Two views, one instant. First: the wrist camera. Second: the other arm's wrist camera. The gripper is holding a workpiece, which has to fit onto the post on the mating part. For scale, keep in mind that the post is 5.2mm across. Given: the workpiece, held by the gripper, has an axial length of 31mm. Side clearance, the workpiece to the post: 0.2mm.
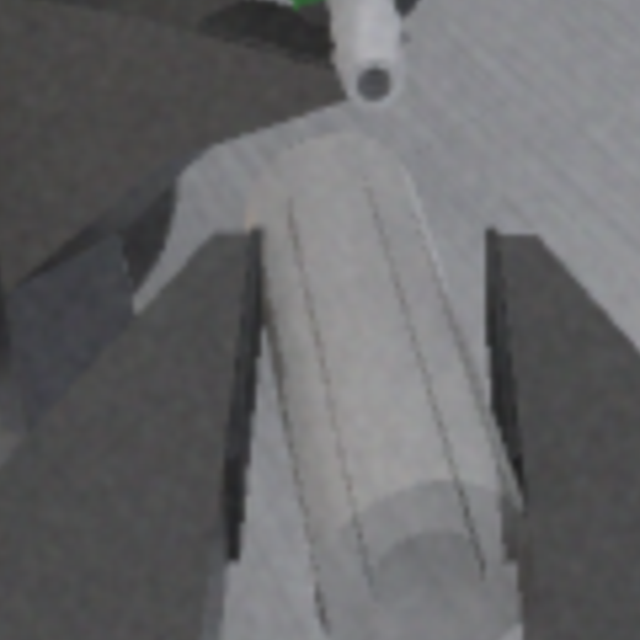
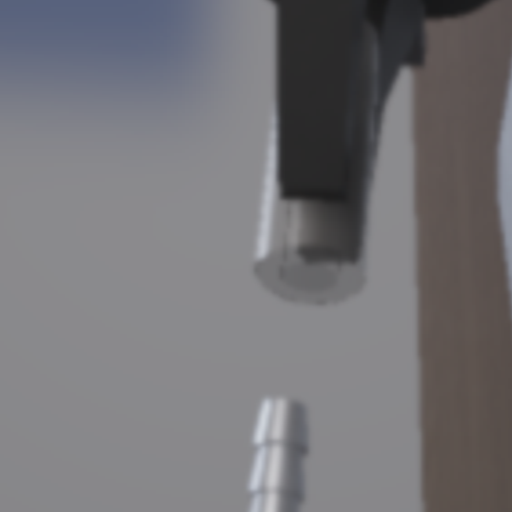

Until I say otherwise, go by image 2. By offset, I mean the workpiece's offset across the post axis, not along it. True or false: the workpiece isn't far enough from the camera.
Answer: True
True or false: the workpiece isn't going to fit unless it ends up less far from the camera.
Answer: False
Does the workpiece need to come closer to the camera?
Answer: No.
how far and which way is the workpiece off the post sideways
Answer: 1 mm right
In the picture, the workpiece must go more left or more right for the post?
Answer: More left
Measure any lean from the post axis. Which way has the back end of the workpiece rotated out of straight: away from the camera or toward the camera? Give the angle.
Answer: Away from the camera, 6°
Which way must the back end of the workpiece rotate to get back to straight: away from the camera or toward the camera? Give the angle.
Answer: Toward the camera, 6°
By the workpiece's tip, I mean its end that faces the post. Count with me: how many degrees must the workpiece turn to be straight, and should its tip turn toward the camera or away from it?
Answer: 6 degrees, away from the camera.
